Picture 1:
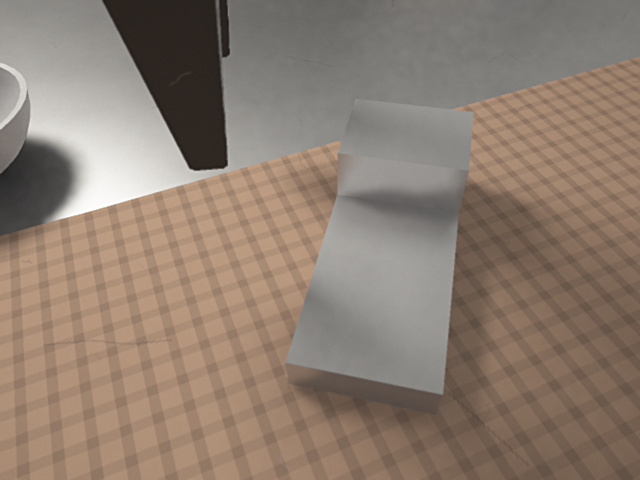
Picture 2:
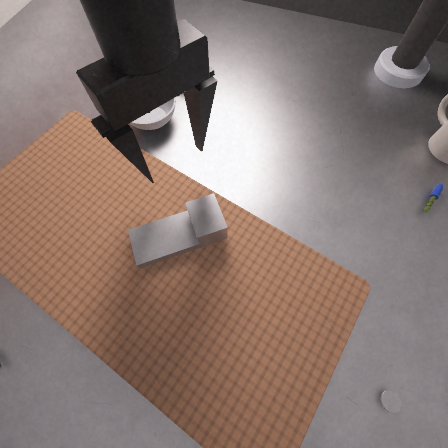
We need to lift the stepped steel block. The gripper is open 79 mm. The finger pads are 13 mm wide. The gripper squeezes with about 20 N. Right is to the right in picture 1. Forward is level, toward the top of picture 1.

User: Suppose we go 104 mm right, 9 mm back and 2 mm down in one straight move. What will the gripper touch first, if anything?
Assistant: Nothing
